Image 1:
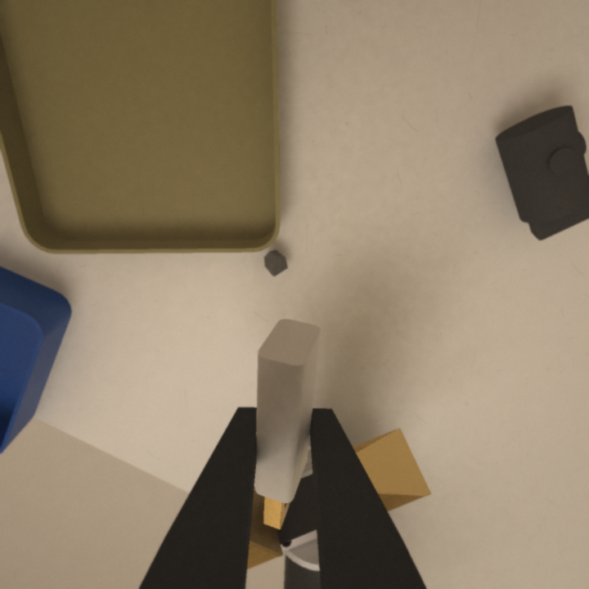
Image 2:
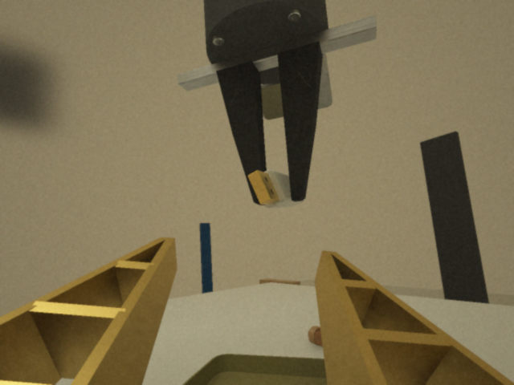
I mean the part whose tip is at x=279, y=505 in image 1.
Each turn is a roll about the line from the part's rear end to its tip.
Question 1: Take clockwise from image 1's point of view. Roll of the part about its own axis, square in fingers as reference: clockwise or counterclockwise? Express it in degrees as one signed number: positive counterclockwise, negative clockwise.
-19

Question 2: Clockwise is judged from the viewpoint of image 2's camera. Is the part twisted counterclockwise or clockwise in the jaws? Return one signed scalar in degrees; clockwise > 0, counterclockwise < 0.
-19

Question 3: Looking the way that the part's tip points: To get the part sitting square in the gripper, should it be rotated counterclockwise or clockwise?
counterclockwise
